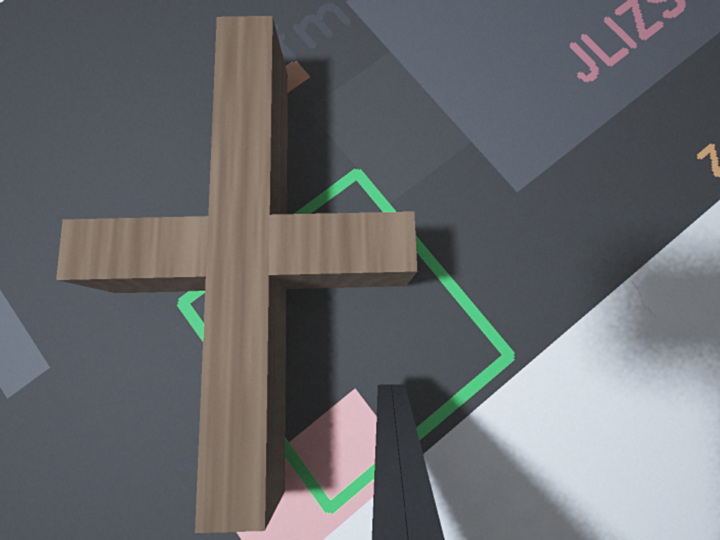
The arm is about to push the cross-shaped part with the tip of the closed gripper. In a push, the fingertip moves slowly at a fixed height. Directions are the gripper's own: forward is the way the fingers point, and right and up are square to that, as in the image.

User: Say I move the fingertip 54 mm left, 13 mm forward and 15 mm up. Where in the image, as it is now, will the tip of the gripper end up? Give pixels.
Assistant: [225, 330]

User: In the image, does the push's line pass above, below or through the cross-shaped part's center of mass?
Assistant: Below it

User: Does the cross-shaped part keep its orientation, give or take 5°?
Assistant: No

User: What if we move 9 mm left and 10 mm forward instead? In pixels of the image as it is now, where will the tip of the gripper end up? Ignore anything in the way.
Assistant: [362, 370]
